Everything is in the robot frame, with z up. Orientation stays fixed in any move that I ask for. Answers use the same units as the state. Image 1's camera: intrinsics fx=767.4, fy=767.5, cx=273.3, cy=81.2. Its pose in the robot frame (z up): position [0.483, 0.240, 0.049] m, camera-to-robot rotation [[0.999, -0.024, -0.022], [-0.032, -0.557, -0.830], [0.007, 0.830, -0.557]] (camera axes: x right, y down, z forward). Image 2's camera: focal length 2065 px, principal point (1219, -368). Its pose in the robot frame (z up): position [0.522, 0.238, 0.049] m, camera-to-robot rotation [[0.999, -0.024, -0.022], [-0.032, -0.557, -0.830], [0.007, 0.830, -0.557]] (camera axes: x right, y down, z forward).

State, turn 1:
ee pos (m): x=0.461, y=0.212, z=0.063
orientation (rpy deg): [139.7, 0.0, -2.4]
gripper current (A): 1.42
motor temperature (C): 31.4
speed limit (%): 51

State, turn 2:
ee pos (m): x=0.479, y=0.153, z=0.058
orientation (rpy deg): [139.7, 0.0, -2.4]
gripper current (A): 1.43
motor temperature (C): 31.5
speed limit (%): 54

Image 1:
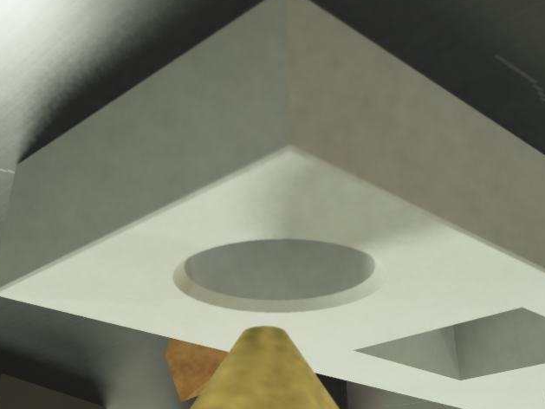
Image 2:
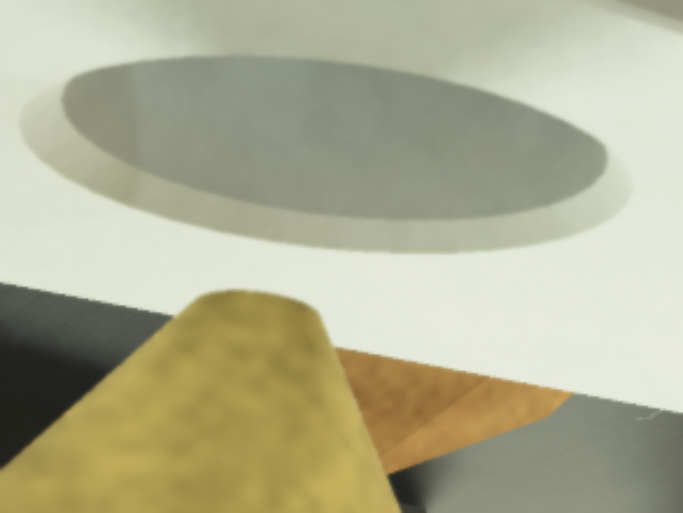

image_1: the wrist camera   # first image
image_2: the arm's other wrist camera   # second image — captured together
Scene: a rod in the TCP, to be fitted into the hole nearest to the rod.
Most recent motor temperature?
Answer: 31.5 C
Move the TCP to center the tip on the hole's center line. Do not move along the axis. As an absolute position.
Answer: x=0.481, y=0.153, z=0.058
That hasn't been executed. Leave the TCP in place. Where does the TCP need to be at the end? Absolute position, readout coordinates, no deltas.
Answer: x=0.479, y=0.153, z=0.058
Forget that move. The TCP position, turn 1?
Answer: x=0.461, y=0.212, z=0.063
